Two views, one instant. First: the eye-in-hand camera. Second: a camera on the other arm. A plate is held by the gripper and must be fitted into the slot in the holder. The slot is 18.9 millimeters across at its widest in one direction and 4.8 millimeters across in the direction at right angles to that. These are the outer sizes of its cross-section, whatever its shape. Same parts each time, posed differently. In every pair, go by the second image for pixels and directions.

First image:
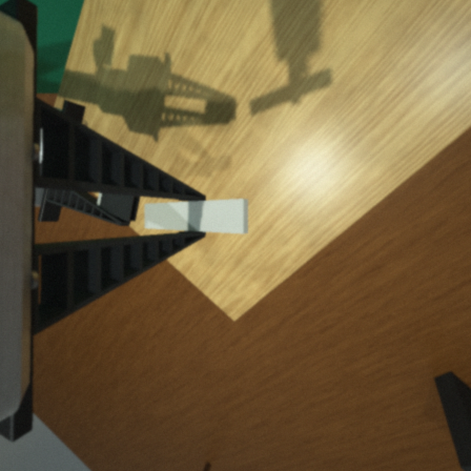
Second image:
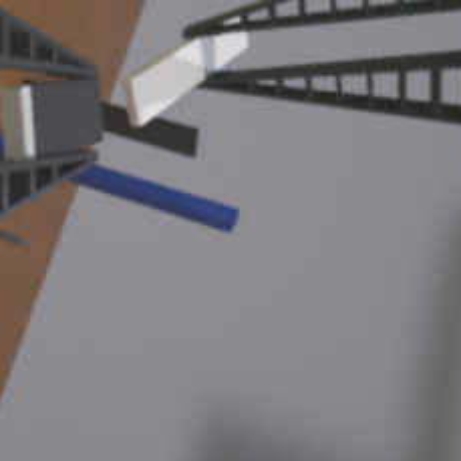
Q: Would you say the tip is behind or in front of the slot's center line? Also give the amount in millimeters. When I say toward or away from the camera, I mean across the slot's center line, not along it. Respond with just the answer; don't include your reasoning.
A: 4.9 mm in front
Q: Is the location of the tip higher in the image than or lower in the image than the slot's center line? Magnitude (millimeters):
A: 1.1 mm lower
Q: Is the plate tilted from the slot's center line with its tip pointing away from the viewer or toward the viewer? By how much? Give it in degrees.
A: 15 degrees away
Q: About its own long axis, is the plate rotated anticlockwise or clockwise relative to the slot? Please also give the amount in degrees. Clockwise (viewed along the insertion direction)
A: 1 degree anticlockwise
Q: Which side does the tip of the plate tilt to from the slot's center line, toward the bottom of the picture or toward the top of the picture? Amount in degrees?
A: 14 degrees down
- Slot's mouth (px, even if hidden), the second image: (92, 109)
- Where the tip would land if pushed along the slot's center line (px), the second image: (104, 109)

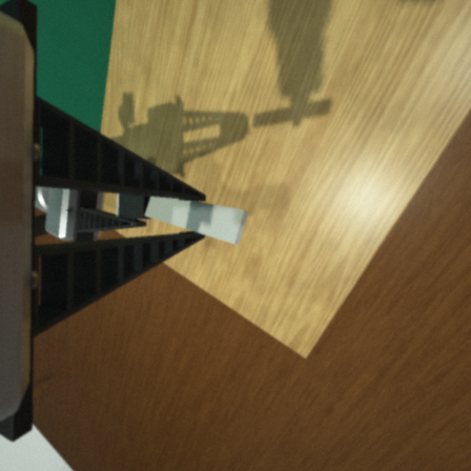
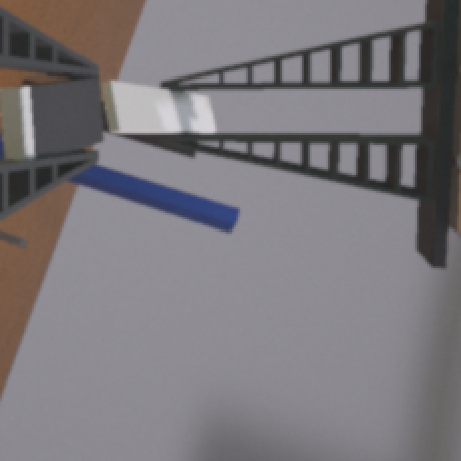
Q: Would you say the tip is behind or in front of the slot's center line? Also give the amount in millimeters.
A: 2.3 mm in front
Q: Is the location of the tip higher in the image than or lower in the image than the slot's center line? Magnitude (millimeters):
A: 0.6 mm lower
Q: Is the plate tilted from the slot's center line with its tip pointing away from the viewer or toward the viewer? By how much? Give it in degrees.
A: 1 degree away
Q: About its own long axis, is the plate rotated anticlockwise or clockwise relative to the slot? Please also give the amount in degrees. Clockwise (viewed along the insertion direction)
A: 13 degrees clockwise
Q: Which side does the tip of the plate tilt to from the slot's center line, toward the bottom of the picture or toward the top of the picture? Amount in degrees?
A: 9 degrees up
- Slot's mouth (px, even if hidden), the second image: (92, 109)
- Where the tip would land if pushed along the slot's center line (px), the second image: (98, 109)

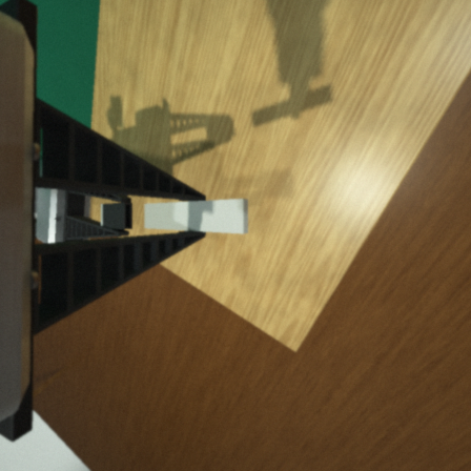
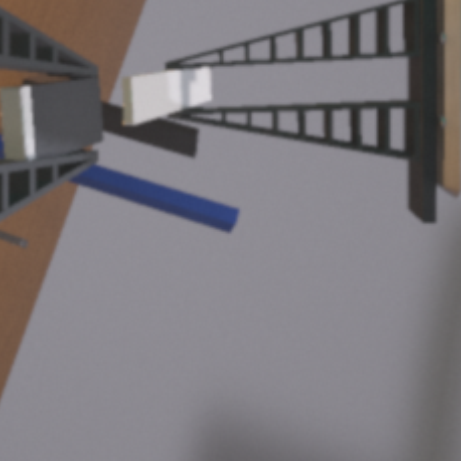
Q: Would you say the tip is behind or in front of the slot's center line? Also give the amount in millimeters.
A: 0.0 mm
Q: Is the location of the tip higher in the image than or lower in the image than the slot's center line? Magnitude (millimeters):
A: 0.0 mm
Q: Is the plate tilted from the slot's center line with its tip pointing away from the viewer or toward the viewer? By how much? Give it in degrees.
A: 0 degrees
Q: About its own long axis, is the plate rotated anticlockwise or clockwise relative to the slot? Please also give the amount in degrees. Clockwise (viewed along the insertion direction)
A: 0 degrees
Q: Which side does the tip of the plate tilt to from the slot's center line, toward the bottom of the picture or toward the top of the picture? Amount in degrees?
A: 0 degrees
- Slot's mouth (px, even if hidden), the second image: (92, 109)
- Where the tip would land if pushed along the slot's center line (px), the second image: (92, 109)
